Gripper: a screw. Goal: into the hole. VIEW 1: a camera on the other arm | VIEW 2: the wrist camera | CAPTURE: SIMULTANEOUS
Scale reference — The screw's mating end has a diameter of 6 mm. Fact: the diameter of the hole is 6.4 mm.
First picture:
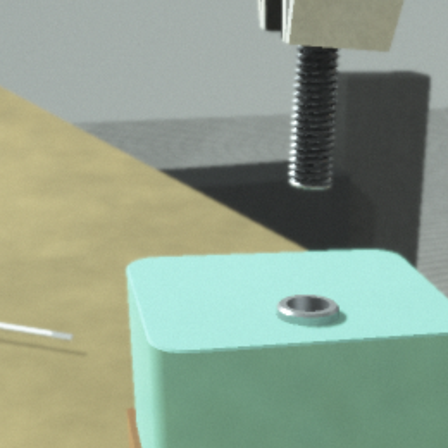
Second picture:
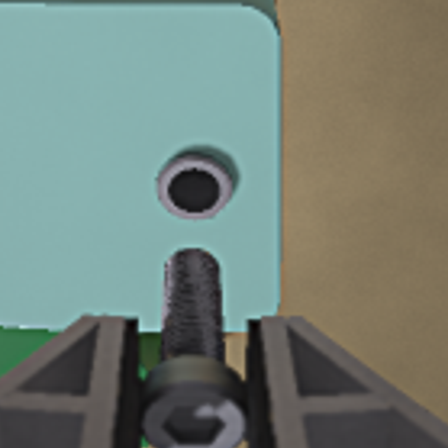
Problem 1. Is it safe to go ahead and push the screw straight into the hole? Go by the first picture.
Yes. It's lined up and straight, so slide it straight in.
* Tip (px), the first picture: [310, 184]
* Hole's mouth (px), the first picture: [308, 304]
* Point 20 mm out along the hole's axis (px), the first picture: [311, 165]
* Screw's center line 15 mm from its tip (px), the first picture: [317, 70]
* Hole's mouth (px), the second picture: [194, 190]
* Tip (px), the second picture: [192, 269]
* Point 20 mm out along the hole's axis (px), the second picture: [192, 282]
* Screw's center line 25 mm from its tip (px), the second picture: [193, 419]
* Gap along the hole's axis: 17.5 mm
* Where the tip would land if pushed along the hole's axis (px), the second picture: [193, 191]
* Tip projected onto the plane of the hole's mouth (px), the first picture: [307, 303]
